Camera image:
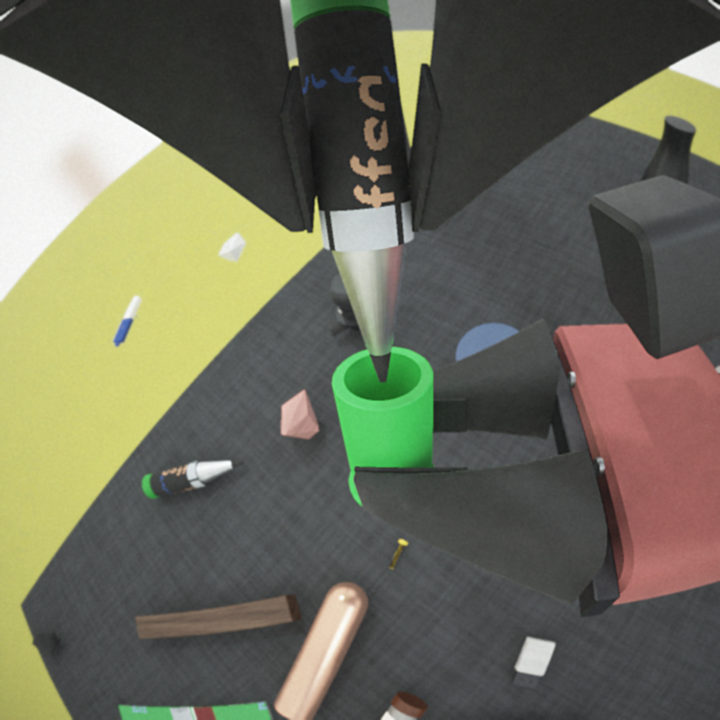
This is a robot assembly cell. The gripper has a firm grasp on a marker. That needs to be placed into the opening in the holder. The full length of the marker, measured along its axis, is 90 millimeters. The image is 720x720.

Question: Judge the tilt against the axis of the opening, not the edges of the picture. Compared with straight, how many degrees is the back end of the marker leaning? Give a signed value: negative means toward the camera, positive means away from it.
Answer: +5°
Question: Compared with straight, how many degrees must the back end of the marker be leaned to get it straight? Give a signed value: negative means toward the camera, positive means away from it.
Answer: -5°
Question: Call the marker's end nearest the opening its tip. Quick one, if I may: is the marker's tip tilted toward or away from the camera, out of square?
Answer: Toward
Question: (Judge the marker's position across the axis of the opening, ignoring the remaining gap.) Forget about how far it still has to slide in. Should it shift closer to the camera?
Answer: No
